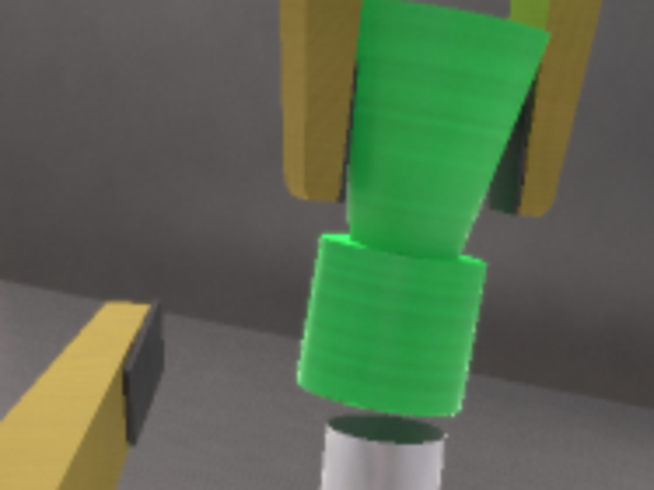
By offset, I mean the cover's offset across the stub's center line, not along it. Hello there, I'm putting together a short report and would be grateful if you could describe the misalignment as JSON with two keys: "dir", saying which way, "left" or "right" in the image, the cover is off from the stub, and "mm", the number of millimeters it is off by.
{"dir": "left", "mm": 1.7}
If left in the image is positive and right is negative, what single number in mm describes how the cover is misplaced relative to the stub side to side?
+1.7 mm
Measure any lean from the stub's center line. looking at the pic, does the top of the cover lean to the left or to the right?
right
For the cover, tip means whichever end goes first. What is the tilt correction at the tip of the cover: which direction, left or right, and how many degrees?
Right, 4°
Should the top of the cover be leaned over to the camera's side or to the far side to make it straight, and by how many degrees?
To the camera's side, 2 degrees.
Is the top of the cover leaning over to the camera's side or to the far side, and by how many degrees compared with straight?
To the far side, 2 degrees.
